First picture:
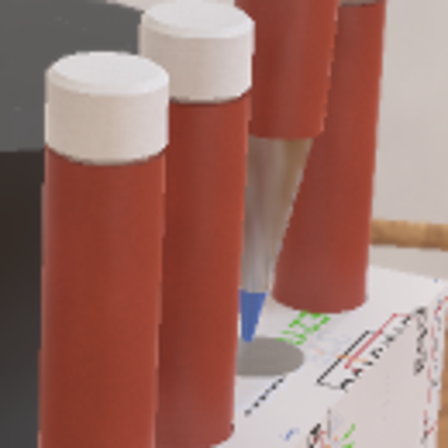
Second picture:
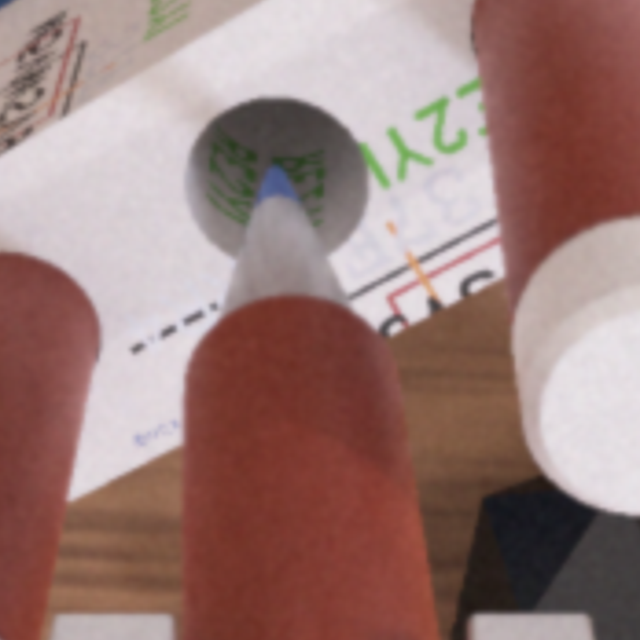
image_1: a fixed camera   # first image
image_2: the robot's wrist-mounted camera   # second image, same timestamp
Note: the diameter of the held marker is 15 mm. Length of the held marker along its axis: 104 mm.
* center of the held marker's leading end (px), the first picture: (247, 340)
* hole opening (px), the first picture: (254, 356)
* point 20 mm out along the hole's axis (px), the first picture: (260, 233)
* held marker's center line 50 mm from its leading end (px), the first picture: (284, 24)
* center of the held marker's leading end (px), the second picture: (275, 175)
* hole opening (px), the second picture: (277, 185)
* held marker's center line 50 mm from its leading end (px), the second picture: (300, 513)
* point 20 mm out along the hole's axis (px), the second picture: (269, 296)
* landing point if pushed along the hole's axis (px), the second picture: (276, 165)
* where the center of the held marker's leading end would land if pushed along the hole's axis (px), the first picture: (246, 352)

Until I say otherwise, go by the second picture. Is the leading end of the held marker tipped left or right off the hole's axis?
left

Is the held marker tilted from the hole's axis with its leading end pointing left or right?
left

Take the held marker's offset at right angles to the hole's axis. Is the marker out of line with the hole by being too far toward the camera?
Yes

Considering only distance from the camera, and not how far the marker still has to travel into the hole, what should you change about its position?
Move it farther from the camera

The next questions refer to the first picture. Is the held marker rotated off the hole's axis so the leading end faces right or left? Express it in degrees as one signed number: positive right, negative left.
-3

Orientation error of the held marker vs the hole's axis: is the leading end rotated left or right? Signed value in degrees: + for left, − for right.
3
